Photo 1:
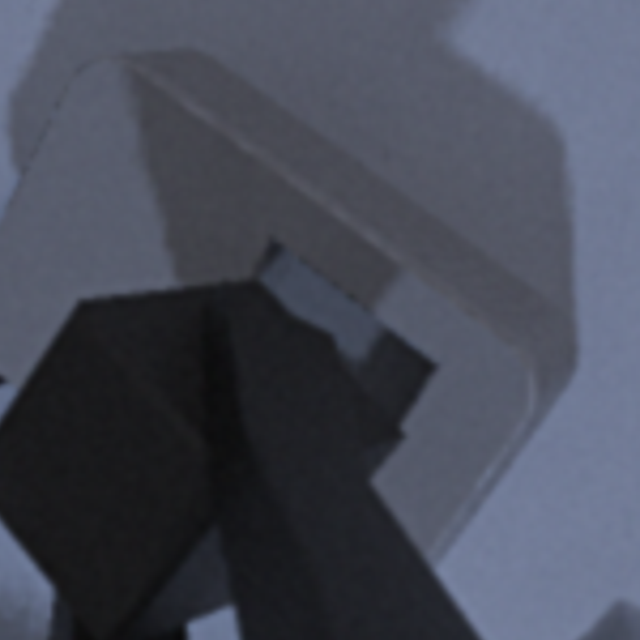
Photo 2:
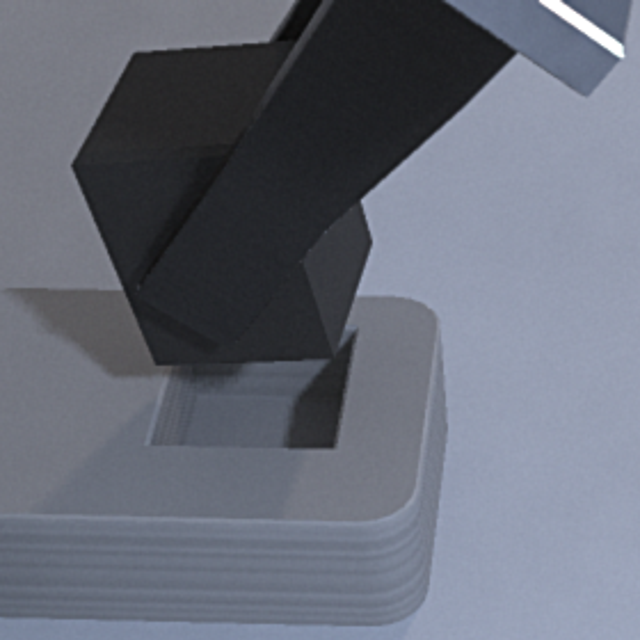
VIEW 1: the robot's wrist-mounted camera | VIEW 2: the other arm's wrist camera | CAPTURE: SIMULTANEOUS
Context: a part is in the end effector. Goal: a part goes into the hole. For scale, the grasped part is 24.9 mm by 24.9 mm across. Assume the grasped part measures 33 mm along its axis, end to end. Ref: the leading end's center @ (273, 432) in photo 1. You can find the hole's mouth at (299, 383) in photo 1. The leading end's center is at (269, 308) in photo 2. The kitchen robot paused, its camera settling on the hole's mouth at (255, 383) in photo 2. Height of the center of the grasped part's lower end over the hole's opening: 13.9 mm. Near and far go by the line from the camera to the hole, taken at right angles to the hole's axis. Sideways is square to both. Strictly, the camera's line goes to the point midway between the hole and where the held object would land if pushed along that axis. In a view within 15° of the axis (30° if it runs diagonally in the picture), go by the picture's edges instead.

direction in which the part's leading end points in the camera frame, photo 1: [0.59, -0.07, 0.80]
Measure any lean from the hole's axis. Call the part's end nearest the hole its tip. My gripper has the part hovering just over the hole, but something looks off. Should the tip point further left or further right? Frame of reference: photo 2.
Further left.
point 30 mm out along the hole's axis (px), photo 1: (181, 449)
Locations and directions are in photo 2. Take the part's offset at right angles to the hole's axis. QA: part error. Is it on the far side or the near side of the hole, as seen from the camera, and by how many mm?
Near side, 1.1 mm
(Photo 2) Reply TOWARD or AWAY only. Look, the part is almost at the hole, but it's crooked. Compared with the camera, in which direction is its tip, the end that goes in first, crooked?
TOWARD
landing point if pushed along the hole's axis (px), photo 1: (322, 403)
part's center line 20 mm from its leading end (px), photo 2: (225, 186)
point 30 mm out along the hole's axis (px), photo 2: (224, 210)
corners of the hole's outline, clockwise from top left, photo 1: (269, 239), (435, 365), (328, 523), (174, 399)
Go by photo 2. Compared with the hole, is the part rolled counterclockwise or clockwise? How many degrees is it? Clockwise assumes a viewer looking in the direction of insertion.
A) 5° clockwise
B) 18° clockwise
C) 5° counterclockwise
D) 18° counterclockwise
A
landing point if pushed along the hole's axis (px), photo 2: (281, 384)
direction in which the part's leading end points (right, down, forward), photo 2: [0.15, 0.69, 0.71]
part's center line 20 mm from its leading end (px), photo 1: (169, 460)
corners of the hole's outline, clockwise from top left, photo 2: (182, 323), (354, 327), (332, 446), (148, 442)
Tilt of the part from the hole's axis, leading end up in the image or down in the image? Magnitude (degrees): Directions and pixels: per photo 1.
9° down
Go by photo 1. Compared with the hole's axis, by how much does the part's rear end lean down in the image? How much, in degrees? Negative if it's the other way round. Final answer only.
-9
